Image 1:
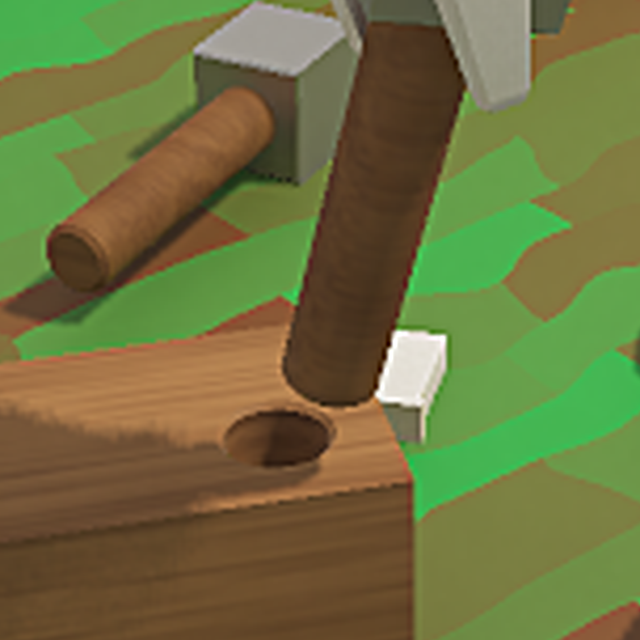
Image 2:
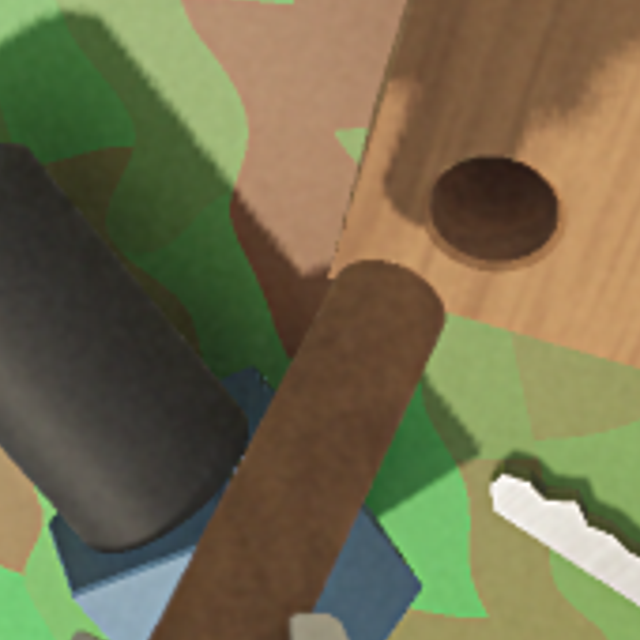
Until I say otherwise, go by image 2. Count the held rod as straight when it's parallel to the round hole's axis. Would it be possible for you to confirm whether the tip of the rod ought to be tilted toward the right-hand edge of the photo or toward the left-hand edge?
It ought to be tilted toward the left-hand edge.
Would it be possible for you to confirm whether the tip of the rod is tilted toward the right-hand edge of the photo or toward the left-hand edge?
It is tilted toward the right-hand edge.
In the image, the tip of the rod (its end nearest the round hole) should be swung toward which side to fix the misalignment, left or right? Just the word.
left
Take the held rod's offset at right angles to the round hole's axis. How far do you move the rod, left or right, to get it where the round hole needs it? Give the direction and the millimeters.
8 mm right
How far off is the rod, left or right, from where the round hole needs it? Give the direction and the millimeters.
8 mm left
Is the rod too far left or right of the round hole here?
left
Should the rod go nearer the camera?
Yes
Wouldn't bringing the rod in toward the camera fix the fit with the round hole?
Yes
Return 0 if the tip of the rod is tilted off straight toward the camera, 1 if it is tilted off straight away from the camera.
0
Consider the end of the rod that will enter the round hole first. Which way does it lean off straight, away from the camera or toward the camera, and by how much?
Toward the camera, 10°
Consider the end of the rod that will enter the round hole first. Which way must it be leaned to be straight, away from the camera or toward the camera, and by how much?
Away from the camera, 10°
